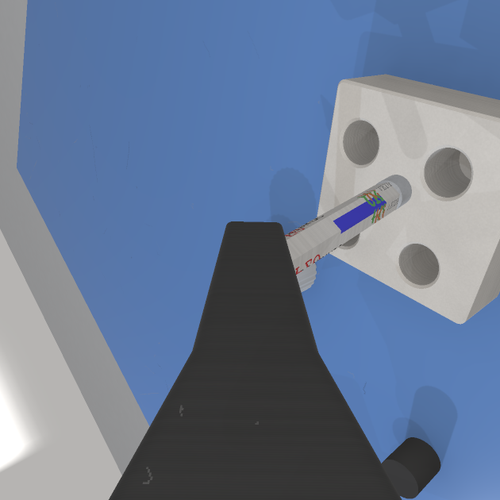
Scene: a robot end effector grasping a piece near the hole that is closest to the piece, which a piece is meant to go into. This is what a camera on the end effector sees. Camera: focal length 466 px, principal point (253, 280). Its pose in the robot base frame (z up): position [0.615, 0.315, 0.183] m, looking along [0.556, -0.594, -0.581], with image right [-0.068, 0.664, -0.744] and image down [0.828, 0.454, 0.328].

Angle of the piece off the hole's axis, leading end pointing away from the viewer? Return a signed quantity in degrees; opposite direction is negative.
3
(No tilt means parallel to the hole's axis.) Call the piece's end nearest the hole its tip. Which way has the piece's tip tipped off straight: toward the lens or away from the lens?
Away from the lens, by 3°.
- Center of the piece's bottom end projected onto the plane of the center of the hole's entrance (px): (428, 178)
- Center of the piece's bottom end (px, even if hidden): (398, 189)
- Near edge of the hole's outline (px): (468, 164)
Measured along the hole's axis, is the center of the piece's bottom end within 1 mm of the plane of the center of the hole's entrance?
No
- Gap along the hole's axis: 18.8 mm
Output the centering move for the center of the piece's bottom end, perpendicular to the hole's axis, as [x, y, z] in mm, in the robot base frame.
[-3.5, 5.5, 0.0]
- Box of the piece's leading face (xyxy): [386, 176, 410, 201]
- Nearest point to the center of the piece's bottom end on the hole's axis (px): (415, 185)
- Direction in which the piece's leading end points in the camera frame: [0.67, -0.41, 0.61]
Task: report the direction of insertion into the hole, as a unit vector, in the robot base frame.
[0.00, 0.00, -1.00]
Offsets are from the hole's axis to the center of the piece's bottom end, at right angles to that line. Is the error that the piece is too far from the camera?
Yes
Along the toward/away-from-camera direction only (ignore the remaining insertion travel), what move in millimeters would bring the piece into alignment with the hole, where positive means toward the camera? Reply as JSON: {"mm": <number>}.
{"mm": 6.5}
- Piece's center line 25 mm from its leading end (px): (358, 213)
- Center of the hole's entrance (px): (445, 173)
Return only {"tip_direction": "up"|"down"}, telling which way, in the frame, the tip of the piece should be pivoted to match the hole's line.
{"tip_direction": "down"}
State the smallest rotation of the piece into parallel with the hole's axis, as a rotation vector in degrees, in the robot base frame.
[6, -3, 0]
